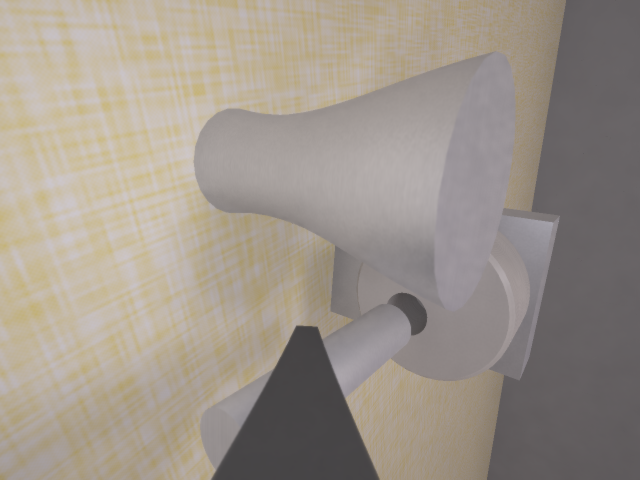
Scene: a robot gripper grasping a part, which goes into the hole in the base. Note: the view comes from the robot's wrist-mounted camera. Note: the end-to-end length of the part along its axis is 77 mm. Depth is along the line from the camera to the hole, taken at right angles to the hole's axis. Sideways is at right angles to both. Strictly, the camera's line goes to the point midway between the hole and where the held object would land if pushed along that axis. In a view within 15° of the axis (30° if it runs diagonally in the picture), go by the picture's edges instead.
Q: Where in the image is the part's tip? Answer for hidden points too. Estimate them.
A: (389, 326)
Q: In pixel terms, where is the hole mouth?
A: (405, 314)
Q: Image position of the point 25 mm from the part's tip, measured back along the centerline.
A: (353, 352)
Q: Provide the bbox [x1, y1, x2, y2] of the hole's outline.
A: [385, 292, 427, 335]
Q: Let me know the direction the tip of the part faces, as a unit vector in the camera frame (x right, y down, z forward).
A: [0.60, -0.16, 0.79]
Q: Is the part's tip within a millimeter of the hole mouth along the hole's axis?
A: No
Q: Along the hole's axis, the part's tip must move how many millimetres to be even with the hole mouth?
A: 15 mm
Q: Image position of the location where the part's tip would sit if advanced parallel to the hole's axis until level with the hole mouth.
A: (405, 314)
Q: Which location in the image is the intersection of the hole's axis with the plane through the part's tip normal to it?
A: (389, 326)
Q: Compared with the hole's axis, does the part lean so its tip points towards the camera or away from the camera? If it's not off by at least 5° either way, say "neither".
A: neither
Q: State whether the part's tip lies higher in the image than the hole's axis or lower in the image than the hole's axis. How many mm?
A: 0 mm
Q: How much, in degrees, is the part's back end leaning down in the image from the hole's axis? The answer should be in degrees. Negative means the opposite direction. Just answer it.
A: 0
